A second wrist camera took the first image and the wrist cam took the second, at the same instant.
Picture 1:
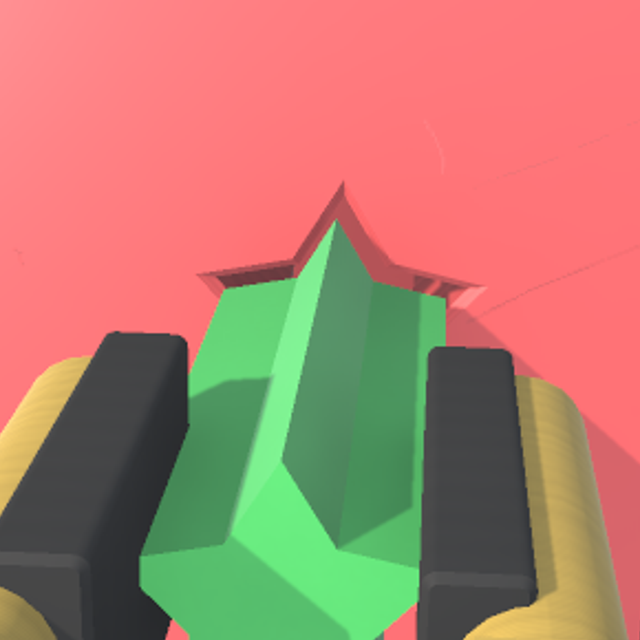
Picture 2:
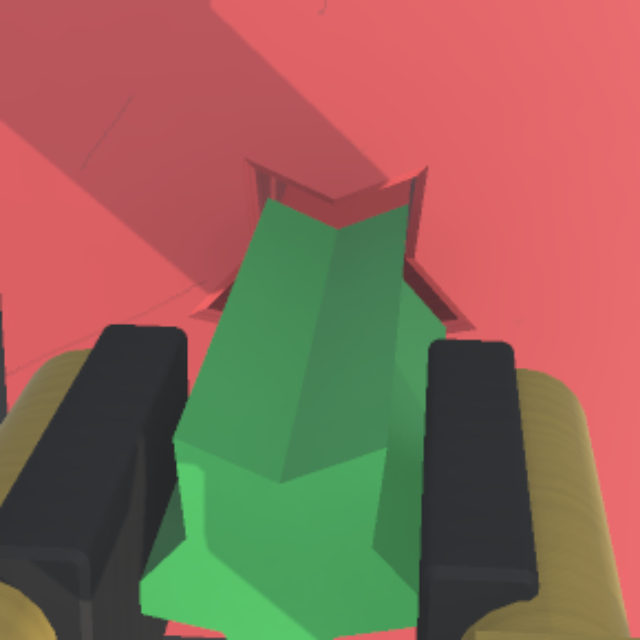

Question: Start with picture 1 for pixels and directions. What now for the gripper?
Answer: It's lined up and straight, so slide it straight in.
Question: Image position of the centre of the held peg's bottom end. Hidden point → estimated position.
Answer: (334, 327)
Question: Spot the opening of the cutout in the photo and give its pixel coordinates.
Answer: (340, 324)
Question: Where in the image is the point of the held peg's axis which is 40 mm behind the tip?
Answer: (287, 572)
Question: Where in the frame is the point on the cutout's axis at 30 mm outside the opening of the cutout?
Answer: (310, 487)
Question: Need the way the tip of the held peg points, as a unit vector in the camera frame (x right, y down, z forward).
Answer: [0.02, -0.29, 0.96]
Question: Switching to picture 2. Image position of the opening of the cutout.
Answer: (332, 279)
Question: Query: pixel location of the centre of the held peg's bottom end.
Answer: (336, 289)
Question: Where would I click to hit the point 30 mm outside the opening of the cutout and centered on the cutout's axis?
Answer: (299, 435)
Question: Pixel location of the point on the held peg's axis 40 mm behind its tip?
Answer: (287, 528)
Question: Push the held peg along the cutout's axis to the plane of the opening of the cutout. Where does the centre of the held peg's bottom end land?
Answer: (337, 283)
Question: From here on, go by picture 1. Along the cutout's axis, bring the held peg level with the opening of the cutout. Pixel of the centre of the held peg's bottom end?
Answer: (335, 320)
